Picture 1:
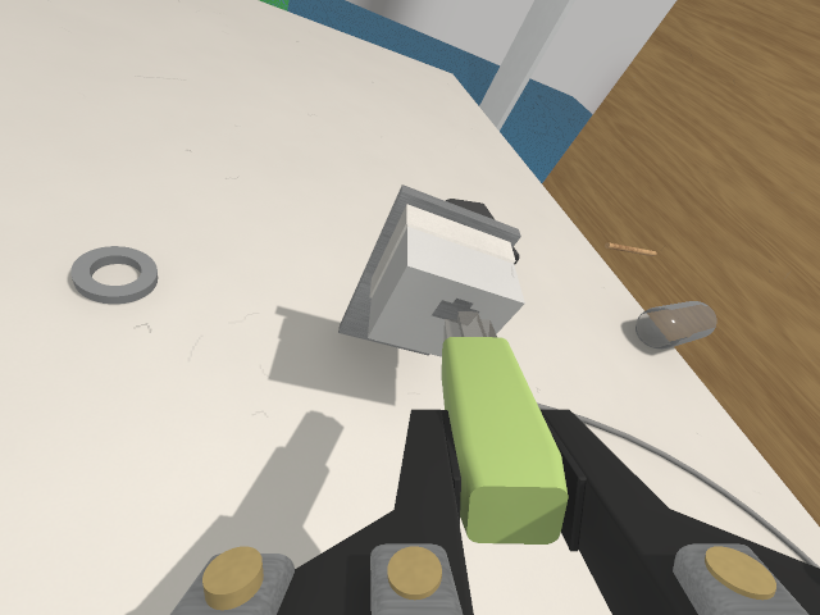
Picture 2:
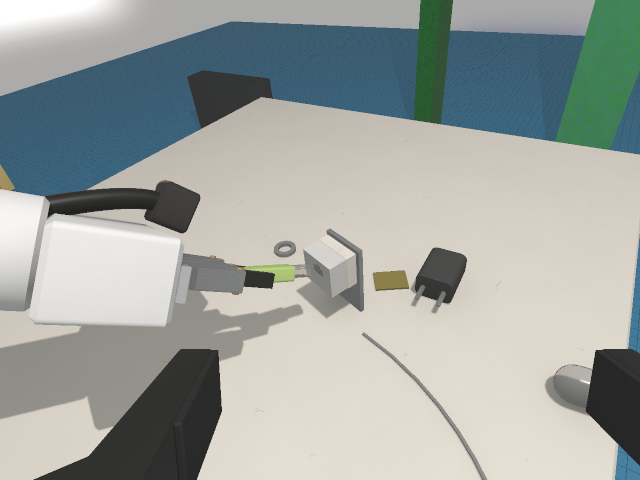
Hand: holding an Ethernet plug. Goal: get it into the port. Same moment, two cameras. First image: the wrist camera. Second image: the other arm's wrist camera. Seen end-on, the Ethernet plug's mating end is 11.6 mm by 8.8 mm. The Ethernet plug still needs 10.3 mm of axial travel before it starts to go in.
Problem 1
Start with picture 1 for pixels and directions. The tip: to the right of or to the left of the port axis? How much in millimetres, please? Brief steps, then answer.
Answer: Tip at [466, 330], port at [455, 313]
Gap along the axis ≈ 10.3 mm
Pushed straight in, it lands at [462, 302]
Its miss has a component of 8.5 px to the right
Scale that way ≈ 3.58 px/mm
Offset = 8.5 / 3.58 = 2.4 mm
Answer: 2.4 mm right
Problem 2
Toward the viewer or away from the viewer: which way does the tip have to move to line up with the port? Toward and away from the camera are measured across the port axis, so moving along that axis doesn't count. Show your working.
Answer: Picture 1: tip at [466, 330], port at [455, 313]
Picture 2: tip at [307, 271], port at [318, 270]
Let g be the gap along the axis, d the offset away from picture 1's camera, and s the offset to the right in picture 1
s ≈ 2.4 mm
In picture 1 it looks 4.7 mm out along the axis: 0.75 g + 0.66 d - 0.01 s = 4.7
In picture 2 it looks -3.7 mm across the axis (down is positive): 0.97 d + 0.25 s = -3.7
Solving: g = 10.2 mm, d = -4.4 mm
Answer: Away
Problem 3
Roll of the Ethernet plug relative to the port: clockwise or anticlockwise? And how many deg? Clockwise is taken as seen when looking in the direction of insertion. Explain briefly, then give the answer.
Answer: Across its tip, its midline runs from [443, 330] to [488, 331]
Matched to the port, that would run from [446, 322] to [486, 338]
So it's rolled about 23° anticlockwise
Answer: 23 degrees anticlockwise
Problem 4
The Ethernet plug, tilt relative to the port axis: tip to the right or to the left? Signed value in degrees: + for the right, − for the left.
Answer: -3
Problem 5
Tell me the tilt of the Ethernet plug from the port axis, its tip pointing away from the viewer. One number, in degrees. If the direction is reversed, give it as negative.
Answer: 25
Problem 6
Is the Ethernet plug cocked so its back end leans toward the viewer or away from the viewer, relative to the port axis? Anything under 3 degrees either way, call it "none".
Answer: Toward
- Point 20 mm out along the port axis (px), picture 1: [461, 372]
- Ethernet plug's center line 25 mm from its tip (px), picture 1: [481, 385]
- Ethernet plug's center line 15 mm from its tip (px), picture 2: [291, 272]
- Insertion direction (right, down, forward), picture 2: [0.79, -0.43, 0.44]
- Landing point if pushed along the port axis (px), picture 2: [317, 265]
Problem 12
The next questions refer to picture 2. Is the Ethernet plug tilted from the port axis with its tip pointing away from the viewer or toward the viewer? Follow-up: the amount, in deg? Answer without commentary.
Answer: 10 degrees away
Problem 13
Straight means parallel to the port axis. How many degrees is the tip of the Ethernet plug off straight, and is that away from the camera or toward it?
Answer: 10°, away from the camera
